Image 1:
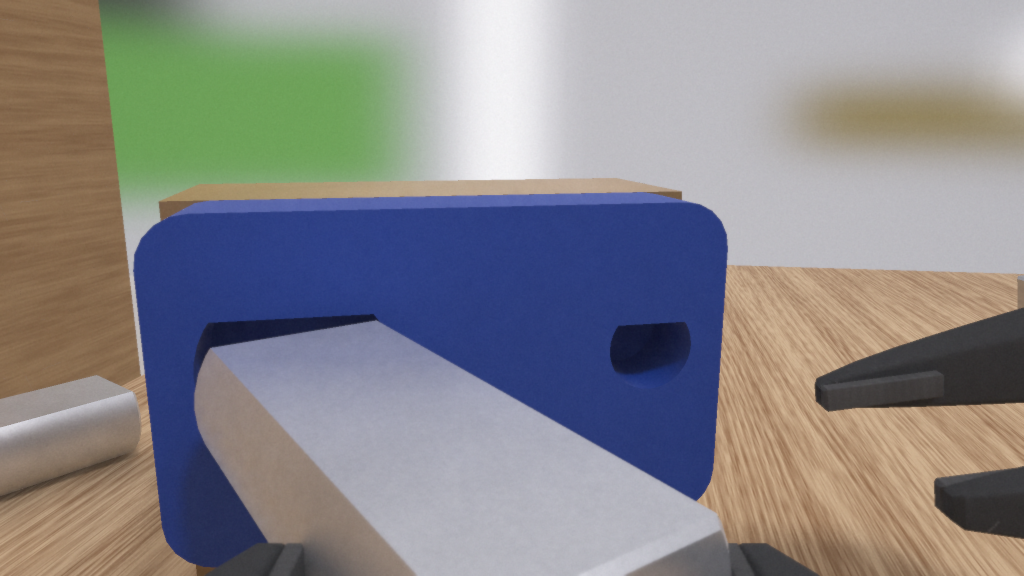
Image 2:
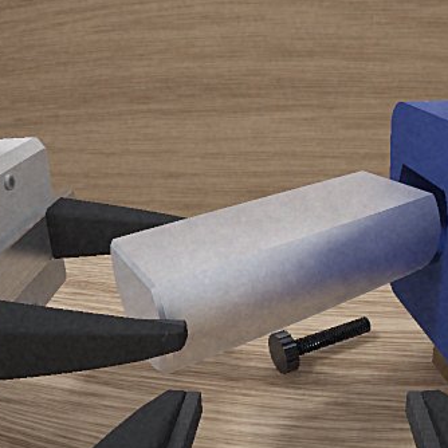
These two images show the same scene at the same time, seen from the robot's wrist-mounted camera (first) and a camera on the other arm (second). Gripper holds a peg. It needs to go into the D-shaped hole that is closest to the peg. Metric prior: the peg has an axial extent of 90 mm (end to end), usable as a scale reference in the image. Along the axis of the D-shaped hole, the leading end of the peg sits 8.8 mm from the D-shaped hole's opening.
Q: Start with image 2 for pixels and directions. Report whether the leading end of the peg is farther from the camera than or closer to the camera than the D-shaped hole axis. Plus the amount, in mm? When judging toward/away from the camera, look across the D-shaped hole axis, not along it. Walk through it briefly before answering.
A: Image 2: tip at [398, 213], D-shaped hole at [420, 208]
Image 1: tip at [299, 386], D-shaped hole at [296, 371]
Let g be the gap along the axis, d the offset away from image 2's camera, and s the offset downward in image 2
s ≈ 0.7 mm
In image 2 it looks 7.7 mm out along the axis: 0.91 g + 0.4 d = 7.7
In image 1 it looks 1.2 mm across the axis (right is positive): -0.82 d + 0.58 s = 1.2
Solving: g = 8.9 mm, d = -1.0 mm
So: Closer, 1.0 mm
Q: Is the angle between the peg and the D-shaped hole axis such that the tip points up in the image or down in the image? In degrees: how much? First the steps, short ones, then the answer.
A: Tip at [398, 213]
50 mm back along its center line: [269, 257]
If it were straight, that would be at [247, 229]
The difference has a component of 28.3 px down in the image
At about 3.38 px/mm, that's 28.3 / 3.38 = 8.4 mm
Its tail end leans asin(8.4 / 50) = 10° that way, so its tip points up in the image
So: Up, 10°
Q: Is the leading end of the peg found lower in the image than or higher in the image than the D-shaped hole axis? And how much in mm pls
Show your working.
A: Tip at [398, 213], D-shaped hole at [420, 208]
Gap along the axis ≈ 8.8 mm
Pushed straight in, it lands at [422, 210]
Its miss has a component of 1.9 px down in the image
Scale that way ≈ 2.97 px/mm
Offset = 1.9 / 2.97 = 0.6 mm
So: Lower, 0.6 mm
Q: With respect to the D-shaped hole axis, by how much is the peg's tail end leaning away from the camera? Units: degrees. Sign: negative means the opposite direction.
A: -20
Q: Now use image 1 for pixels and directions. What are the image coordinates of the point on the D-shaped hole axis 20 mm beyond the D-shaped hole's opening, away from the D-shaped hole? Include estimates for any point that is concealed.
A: [289, 406]
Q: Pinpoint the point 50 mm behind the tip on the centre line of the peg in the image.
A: [419, 495]
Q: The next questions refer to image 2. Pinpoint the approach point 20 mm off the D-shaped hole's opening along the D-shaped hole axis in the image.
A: [365, 214]
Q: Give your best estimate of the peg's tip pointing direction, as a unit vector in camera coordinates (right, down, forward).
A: [0.81, -0.24, 0.53]
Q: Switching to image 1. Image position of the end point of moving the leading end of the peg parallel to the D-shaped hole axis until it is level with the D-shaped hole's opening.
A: [302, 372]
